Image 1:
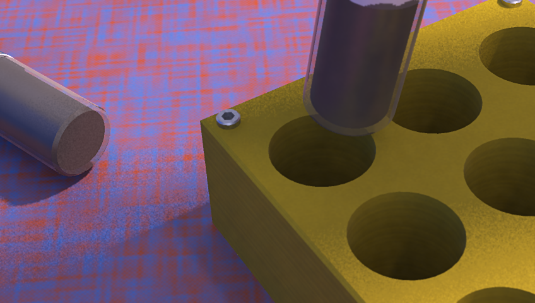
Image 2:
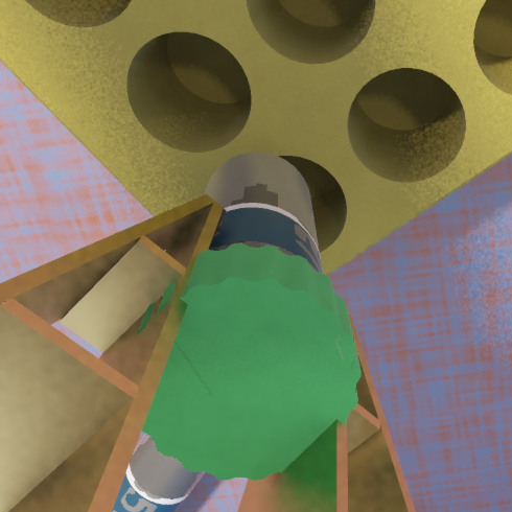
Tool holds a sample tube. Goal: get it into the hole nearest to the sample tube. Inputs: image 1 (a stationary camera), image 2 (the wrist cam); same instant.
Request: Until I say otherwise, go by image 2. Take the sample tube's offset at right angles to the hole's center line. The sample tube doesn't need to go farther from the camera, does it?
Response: Yes, it does.
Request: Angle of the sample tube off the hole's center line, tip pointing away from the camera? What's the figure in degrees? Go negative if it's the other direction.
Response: 10
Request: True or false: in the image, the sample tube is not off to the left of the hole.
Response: False
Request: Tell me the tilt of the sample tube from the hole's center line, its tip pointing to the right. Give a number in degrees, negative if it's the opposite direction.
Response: -4
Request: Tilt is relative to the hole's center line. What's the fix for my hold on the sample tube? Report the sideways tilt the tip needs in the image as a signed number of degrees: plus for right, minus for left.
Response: 4°
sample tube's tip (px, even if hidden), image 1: (348, 102)
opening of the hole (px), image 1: (321, 148)
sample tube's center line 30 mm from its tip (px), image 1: (370, 10)
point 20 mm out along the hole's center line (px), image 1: (321, 85)
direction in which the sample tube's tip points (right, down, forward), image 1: [-0.09, 0.64, 0.77]
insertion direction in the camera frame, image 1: [0.04, 0.74, 0.67]
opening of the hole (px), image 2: (290, 208)
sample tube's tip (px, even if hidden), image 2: (258, 202)
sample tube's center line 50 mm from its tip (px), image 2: (252, 287)
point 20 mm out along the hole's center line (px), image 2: (280, 248)
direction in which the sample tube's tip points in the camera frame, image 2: [-0.17, -0.37, 0.92]
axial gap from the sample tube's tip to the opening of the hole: 10.3 mm
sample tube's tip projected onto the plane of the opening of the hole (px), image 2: (264, 184)
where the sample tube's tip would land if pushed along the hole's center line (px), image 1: (348, 134)
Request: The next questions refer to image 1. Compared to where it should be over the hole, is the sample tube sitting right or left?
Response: right
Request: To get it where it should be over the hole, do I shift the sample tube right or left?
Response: left
